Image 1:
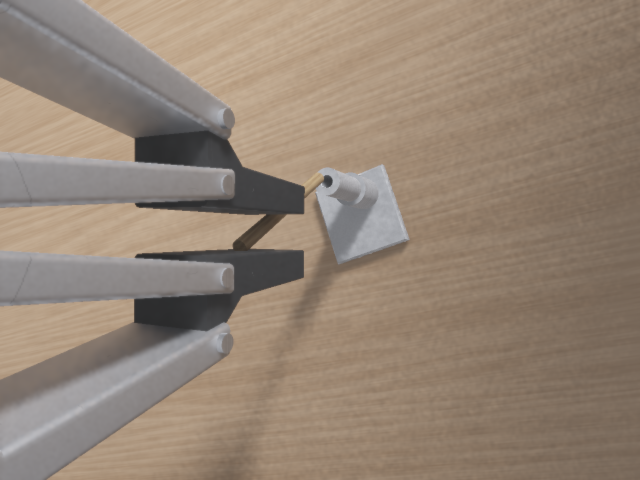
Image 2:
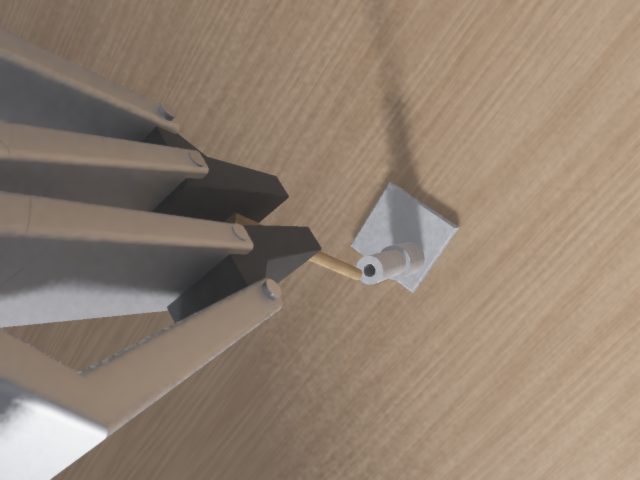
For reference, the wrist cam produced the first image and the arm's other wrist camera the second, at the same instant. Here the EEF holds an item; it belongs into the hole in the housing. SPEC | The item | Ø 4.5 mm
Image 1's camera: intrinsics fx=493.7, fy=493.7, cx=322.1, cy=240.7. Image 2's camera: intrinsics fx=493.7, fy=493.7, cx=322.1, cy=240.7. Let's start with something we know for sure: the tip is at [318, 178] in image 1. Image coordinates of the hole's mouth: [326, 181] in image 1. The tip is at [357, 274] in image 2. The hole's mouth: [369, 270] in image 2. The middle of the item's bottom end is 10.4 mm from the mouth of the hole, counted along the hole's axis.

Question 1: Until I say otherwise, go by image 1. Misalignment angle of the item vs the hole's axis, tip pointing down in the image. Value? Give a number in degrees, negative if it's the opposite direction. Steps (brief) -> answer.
Tip at [318, 178]
50 mm back along its center line: [258, 230]
If it were straight, that would be at [253, 156]
The difference has a component of 69.2 px down in the image
At about 3.32 px/mm, that's 69.2 / 3.32 = 20.8 mm
Its rear end leans asin(20.8 / 50) = 25° that way, so its tip points up in the image
Answer: -25
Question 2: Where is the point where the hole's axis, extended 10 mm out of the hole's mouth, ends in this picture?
[317, 178]
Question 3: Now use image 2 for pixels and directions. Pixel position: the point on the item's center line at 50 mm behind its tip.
[260, 232]
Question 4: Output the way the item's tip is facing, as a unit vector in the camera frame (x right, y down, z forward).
[0.64, 0.30, 0.71]
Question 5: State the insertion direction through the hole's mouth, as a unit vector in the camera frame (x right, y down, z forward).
[0.46, -0.07, 0.88]
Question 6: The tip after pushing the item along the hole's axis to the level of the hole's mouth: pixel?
[368, 271]
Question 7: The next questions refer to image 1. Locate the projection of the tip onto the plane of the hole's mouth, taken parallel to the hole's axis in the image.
[328, 181]
